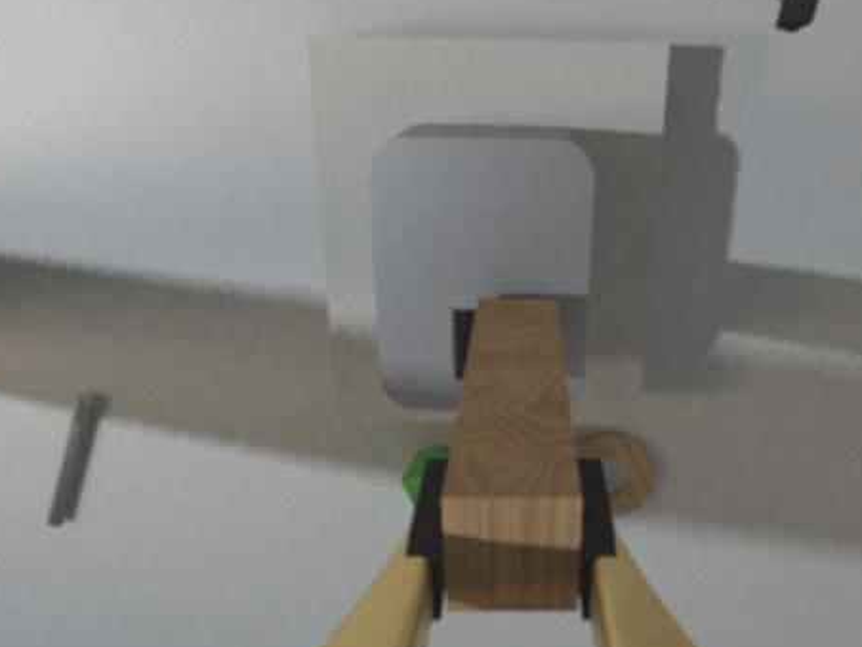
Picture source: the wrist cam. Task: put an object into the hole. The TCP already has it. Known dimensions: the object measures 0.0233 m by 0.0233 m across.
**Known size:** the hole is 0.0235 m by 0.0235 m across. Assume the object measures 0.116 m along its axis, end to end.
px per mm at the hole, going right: 3.2
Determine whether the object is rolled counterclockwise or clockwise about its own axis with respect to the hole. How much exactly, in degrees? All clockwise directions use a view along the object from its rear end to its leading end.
counterclockwise, 1°
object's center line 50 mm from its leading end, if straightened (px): (515, 401)
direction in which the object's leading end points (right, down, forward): [0.00, -0.39, 0.92]
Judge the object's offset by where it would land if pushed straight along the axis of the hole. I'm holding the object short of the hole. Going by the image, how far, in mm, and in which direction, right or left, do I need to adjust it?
7.5 mm, left
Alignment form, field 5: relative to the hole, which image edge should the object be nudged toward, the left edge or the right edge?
Left edge
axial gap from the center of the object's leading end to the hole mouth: 7.8 mm
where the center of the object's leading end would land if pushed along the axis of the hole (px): (517, 327)
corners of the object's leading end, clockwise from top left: (478, 298), (556, 298), (555, 371), (479, 371)
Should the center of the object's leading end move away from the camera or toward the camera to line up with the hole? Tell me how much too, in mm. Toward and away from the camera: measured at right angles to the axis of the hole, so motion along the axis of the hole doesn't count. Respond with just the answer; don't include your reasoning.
away, 7.0 mm
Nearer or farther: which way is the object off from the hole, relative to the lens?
Nearer
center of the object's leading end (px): (517, 335)
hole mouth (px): (492, 347)
